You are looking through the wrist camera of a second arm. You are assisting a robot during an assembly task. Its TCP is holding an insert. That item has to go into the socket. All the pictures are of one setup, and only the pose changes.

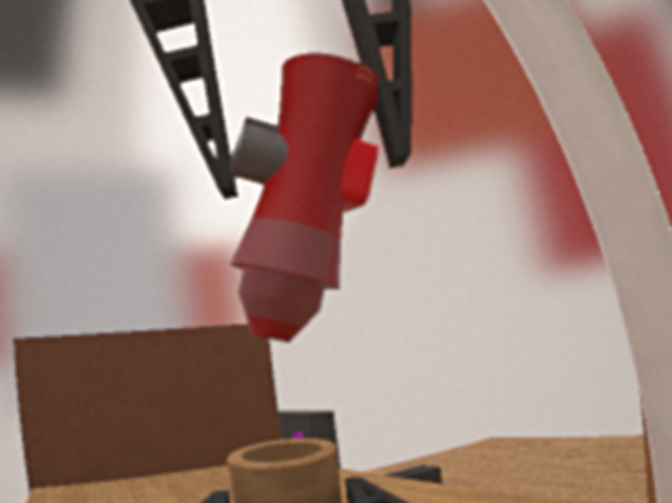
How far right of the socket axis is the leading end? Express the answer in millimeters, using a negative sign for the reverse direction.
0.5
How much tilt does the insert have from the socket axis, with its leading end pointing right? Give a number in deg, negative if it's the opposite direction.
-19

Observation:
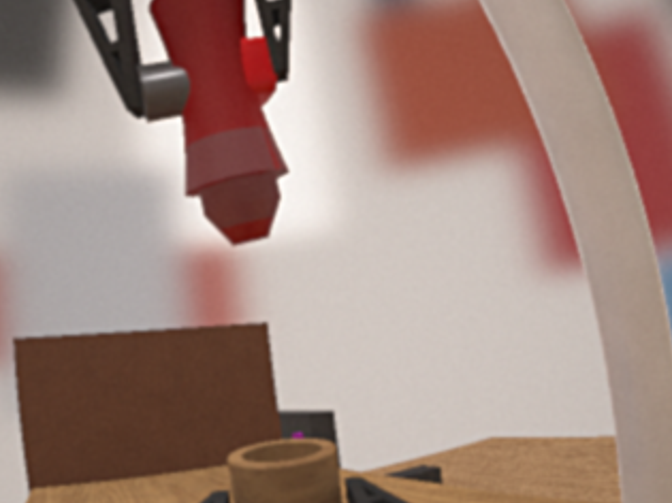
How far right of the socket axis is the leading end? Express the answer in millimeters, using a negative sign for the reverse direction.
-1.9
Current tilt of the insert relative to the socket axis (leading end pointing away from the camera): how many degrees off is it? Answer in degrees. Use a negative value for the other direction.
8
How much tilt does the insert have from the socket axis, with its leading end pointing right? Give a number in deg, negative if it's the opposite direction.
7

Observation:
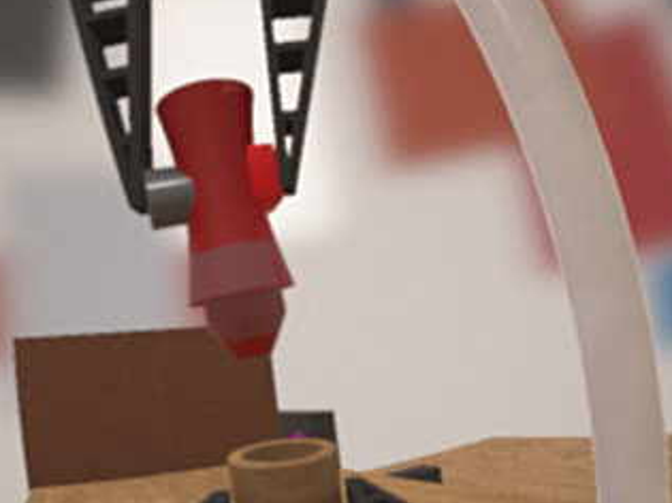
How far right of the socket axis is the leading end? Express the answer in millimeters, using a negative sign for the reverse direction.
-4.0
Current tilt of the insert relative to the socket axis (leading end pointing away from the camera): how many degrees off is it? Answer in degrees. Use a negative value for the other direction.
-1
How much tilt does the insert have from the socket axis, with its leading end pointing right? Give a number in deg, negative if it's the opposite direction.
6

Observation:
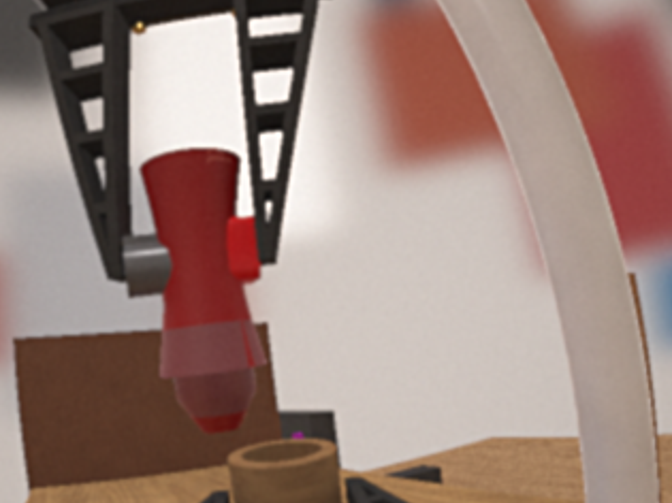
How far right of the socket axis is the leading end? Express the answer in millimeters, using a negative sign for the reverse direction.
-14.7
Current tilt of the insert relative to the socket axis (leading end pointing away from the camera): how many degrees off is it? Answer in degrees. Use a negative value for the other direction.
-1
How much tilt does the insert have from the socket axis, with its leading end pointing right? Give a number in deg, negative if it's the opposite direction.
1

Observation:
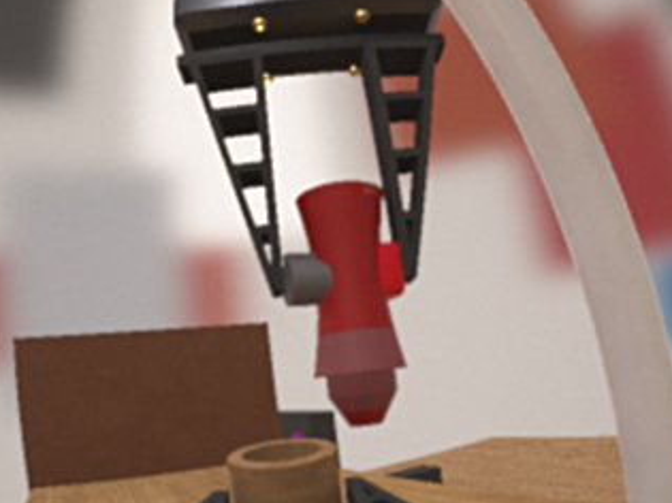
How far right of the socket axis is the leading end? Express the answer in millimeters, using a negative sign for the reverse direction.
23.9
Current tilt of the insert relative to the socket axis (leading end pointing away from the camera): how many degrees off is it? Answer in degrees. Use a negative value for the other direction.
-7
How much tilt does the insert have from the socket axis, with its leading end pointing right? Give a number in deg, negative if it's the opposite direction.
0

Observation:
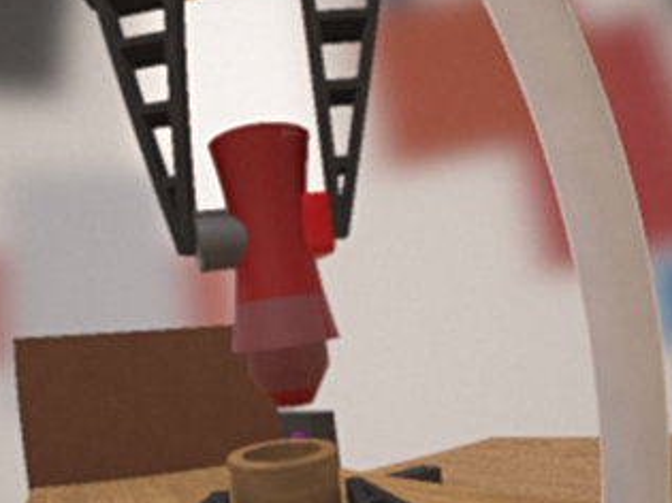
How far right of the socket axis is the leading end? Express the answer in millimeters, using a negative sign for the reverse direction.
4.8
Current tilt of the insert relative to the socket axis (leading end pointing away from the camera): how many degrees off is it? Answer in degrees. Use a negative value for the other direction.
0
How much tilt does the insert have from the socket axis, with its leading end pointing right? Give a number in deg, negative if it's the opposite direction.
2

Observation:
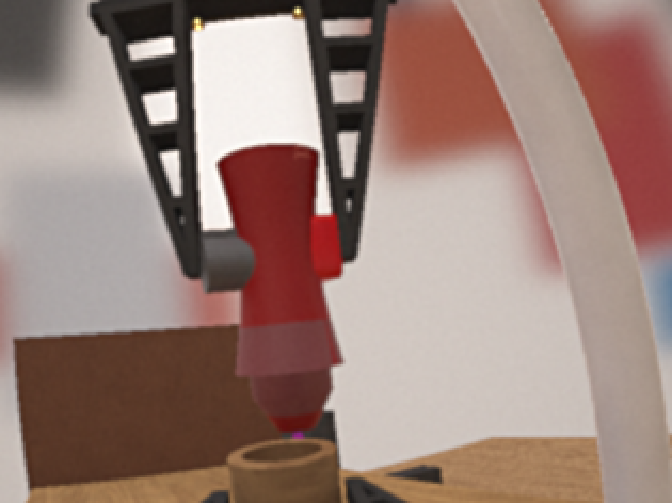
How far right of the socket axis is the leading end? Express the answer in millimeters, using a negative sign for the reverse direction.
4.6
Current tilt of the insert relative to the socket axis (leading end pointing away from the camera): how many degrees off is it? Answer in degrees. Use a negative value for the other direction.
0
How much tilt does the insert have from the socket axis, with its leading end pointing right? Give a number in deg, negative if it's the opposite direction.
0

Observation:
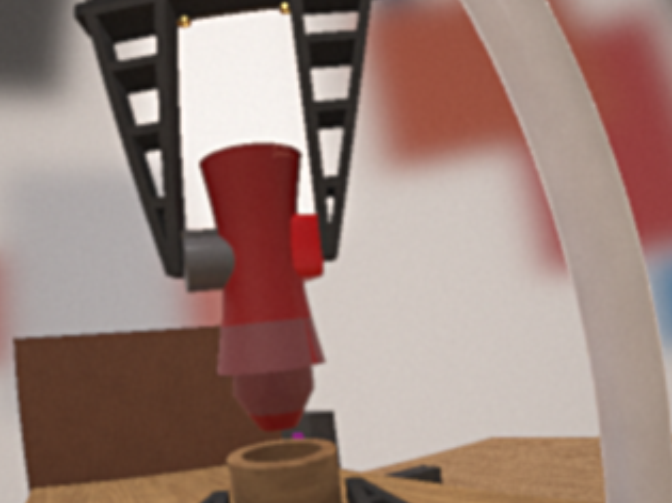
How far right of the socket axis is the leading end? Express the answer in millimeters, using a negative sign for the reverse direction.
0.0
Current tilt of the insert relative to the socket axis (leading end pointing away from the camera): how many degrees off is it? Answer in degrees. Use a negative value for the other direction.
0
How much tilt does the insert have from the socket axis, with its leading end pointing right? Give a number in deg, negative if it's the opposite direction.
0
